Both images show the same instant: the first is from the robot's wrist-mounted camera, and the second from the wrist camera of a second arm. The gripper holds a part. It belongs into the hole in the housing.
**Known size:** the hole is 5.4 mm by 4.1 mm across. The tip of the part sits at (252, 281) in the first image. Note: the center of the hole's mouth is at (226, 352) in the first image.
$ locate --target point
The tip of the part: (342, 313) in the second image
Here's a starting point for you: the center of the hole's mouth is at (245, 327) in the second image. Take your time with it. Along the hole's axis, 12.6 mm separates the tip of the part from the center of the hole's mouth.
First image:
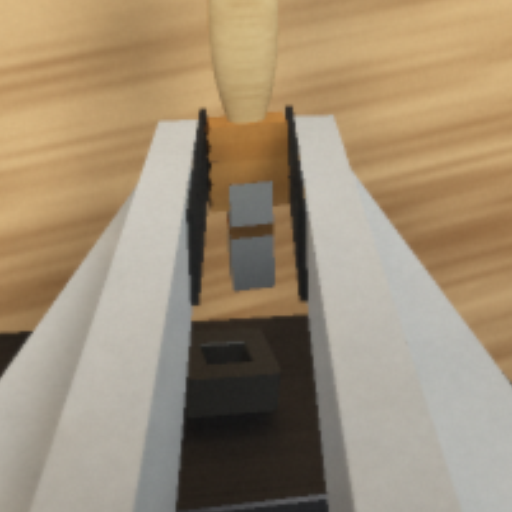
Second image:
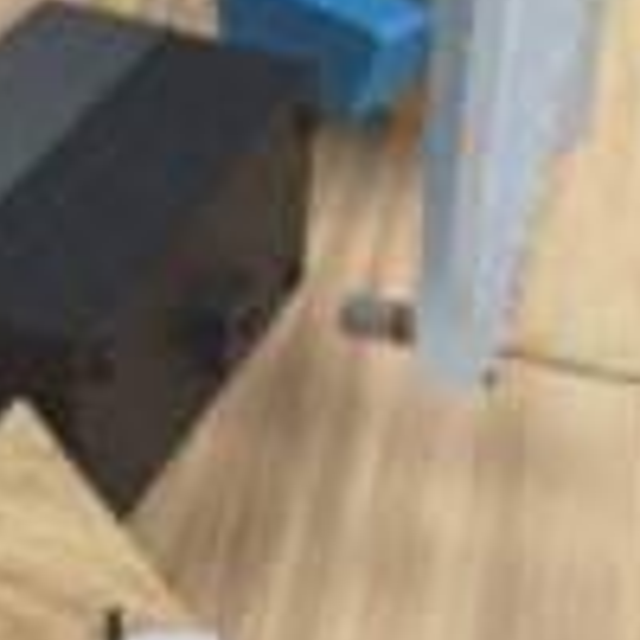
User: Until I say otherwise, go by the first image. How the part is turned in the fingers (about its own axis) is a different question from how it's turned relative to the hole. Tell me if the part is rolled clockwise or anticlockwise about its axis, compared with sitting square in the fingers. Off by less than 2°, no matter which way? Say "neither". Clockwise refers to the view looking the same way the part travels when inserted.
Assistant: Anticlockwise
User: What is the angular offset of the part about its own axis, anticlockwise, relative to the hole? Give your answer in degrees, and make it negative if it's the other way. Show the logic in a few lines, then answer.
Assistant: Across its leading end, its midline runs from (231, 283) to (272, 279)
Matched to the hole, that would run from (231, 285) to (272, 277)
So it's rolled about 7° clockwise
Answer: -7
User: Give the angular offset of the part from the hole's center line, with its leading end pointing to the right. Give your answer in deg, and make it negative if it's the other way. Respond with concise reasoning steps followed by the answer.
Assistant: Leading end at (252, 281)
30 mm back along its center line: (243, 28)
If it were straight, that would be at (277, 24)
The difference has a component of 33.4 px to the left
At about 9.19 px/mm, that's 33.4 / 9.19 = 3.6 mm
Its rear end leans asin(3.6 / 30) = 7° that way, so its leading end points to the right
Answer: 7
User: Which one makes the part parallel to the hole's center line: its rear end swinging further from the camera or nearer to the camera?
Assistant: Further
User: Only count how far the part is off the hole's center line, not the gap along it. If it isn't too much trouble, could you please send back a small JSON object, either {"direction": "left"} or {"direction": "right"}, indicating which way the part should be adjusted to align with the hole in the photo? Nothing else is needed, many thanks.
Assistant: {"direction": "left"}
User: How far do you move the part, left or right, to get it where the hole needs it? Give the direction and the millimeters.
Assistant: 2.2 mm left
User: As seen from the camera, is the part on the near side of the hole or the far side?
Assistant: near
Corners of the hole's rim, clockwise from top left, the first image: (201, 344), (243, 341), (252, 360), (208, 363)
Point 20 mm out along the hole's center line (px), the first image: (241, 196)
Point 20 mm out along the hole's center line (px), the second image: (396, 371)
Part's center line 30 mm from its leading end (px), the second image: (591, 357)
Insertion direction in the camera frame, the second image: [-0.89, -0.25, 0.37]
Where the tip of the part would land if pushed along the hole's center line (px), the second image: (247, 286)
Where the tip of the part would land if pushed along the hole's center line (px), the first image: (242, 383)
